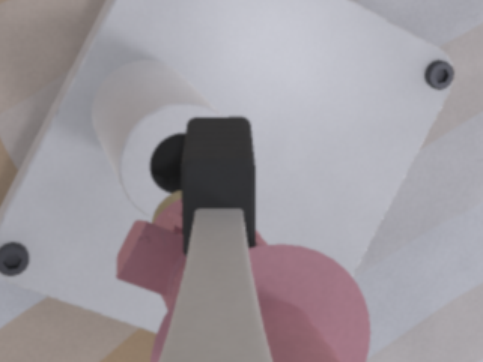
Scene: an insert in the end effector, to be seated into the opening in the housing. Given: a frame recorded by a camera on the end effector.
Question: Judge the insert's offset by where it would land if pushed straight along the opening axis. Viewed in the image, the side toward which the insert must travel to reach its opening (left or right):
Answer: Right

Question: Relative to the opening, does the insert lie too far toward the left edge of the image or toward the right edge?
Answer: It lies too far toward the left edge.

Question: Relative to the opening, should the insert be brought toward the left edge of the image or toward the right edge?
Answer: It should be brought toward the right edge.
